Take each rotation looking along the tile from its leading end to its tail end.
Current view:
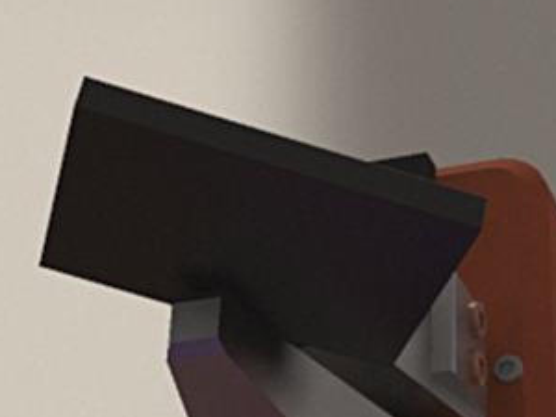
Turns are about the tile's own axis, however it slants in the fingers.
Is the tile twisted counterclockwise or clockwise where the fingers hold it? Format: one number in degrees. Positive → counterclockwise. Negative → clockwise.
-9
